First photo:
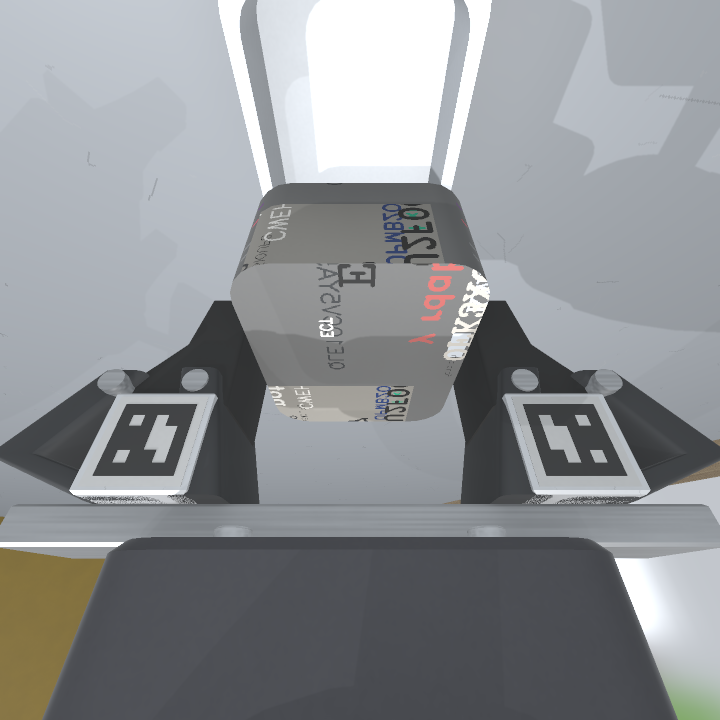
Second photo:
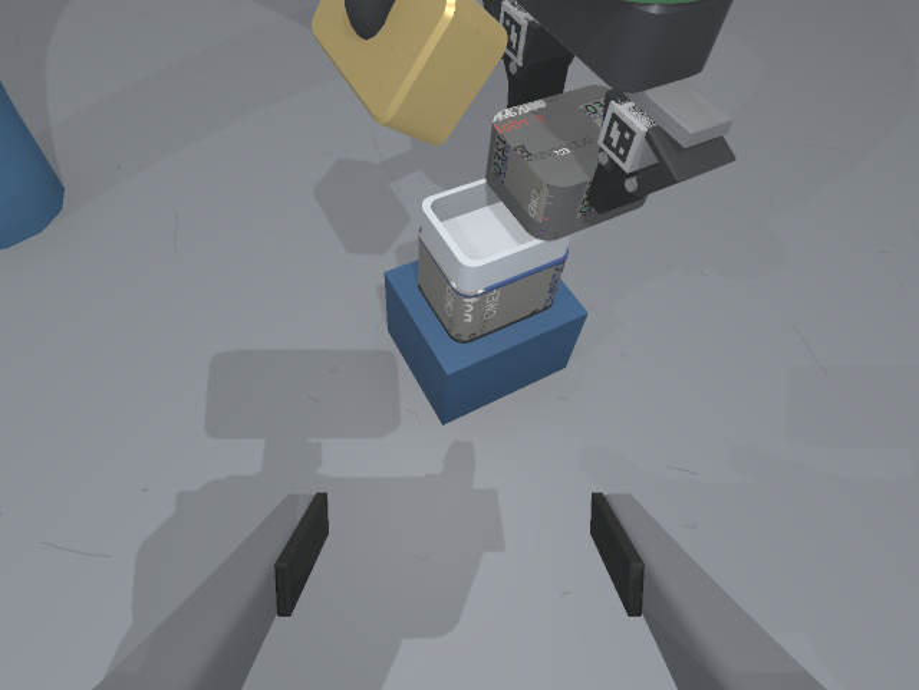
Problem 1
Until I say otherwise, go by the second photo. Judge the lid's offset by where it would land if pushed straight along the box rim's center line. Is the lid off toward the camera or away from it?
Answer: away
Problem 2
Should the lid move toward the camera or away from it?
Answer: toward
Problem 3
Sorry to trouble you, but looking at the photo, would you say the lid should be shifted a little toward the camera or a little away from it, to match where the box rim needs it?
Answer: toward
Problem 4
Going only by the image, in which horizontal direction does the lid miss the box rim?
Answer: Rightward
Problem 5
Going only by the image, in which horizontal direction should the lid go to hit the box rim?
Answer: Leftward
